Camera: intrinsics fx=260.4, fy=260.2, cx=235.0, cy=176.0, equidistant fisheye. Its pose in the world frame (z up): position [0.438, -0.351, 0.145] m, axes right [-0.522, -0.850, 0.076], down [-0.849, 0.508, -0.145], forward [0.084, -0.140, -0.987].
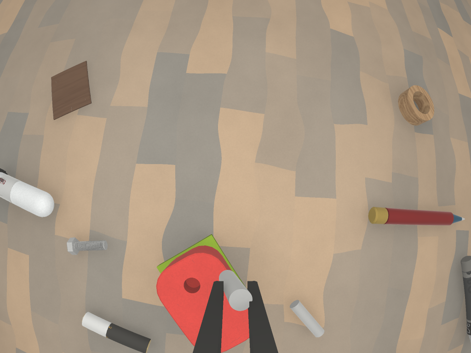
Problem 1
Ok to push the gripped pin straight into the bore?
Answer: Not yet. Tilt the gripped pin's back end 4.8° left, pivoting on its tip. Shift the gripped pin 15.4 mm left and 6.6 mm down in the image. Then slide it straight in.
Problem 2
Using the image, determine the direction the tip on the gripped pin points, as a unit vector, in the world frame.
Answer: [0.03, 0.08, -1.00]
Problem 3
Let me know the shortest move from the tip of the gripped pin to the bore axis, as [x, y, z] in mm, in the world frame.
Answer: [2.4, 16.6, 0.0]
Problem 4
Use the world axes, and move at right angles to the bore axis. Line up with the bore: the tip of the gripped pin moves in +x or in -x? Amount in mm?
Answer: +x, 2.4 mm
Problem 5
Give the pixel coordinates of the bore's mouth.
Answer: (191,285)
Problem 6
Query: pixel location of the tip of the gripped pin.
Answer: (227,278)
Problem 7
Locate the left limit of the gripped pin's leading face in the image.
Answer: (218,278)
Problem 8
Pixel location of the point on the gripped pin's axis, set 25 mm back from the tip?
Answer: (238,295)
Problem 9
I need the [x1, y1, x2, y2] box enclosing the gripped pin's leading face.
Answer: [218, 269, 235, 286]
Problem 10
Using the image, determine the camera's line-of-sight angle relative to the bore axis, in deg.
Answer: 16.5°
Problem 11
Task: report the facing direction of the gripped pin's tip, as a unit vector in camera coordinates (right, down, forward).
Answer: [-0.16, 0.16, 0.97]
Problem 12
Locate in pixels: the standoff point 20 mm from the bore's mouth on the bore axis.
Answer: (187,299)
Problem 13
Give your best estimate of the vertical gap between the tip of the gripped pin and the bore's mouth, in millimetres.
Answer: 11.9 mm
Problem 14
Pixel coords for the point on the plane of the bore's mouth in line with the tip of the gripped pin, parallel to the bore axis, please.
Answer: (226,271)
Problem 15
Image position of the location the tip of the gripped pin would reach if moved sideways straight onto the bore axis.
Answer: (189,293)
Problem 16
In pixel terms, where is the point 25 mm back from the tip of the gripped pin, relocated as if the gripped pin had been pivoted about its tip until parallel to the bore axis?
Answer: (231,297)
